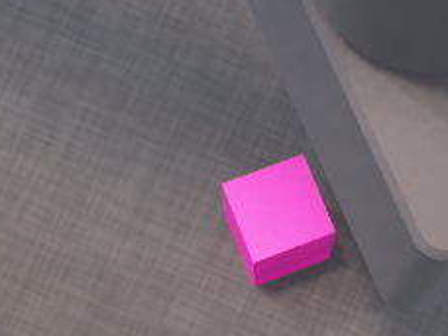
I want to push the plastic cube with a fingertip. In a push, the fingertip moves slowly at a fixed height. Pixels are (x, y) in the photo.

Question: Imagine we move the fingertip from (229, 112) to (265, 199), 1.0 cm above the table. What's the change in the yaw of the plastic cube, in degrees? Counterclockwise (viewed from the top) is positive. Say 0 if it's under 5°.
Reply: 0
